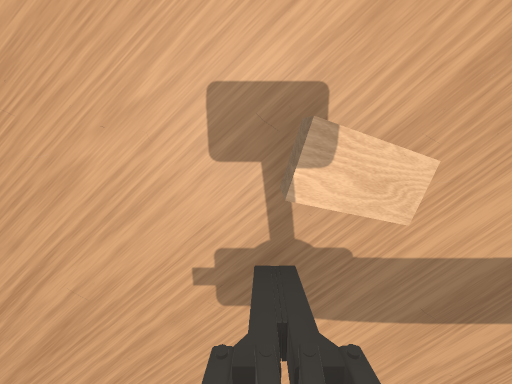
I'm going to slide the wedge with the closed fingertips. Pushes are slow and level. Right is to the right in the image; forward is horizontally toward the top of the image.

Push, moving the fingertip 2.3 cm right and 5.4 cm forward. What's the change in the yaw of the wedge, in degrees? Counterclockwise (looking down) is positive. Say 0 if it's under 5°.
-9
